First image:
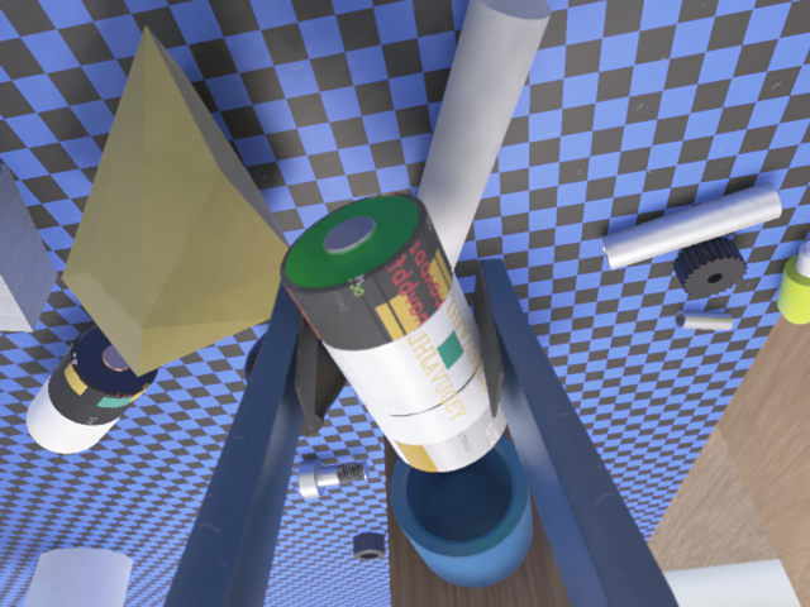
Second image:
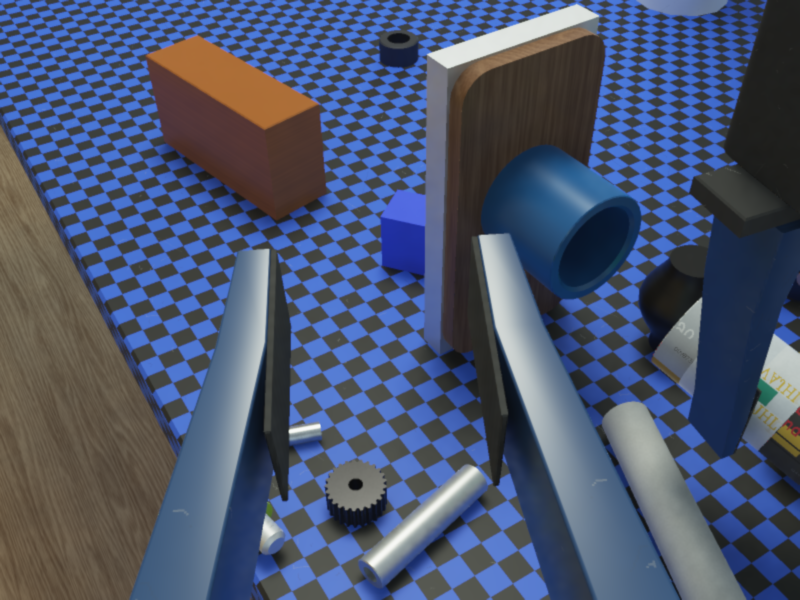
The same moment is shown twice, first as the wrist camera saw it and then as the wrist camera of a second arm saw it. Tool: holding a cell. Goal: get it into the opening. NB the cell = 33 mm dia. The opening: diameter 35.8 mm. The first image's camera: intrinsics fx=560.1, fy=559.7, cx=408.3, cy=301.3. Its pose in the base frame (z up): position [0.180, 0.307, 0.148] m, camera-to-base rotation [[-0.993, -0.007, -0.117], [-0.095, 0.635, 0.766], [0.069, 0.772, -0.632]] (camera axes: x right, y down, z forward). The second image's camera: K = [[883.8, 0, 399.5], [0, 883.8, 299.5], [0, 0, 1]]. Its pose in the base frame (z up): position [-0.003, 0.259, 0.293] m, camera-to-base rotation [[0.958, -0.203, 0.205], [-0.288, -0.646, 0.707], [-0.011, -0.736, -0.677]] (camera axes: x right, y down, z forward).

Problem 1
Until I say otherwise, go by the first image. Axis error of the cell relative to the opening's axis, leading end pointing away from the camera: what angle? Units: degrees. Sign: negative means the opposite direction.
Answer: -14.2
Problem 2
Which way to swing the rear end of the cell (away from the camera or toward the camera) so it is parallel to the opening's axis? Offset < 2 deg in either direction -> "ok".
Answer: Toward
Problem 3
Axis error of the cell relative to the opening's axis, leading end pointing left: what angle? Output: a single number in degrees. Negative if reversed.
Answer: -6.9
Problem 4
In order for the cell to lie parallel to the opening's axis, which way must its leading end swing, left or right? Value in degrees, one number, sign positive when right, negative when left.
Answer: -6.9
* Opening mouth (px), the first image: (457, 483)
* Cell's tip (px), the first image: (449, 417)
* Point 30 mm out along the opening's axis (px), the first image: (443, 446)
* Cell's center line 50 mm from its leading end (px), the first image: (372, 278)
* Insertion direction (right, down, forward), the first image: [0.20, 0.61, 0.77]
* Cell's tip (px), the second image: (683, 325)
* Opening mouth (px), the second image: (597, 249)
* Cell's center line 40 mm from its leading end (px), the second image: (780, 403)
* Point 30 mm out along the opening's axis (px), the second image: (654, 293)
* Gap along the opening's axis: 47 mm
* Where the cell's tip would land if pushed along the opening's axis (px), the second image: (588, 253)
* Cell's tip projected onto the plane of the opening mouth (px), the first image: (469, 481)
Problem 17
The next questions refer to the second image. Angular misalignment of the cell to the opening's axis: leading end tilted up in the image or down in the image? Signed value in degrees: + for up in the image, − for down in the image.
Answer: 1.6
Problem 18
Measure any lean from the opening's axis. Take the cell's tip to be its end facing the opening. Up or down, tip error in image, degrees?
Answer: Up 1.6°
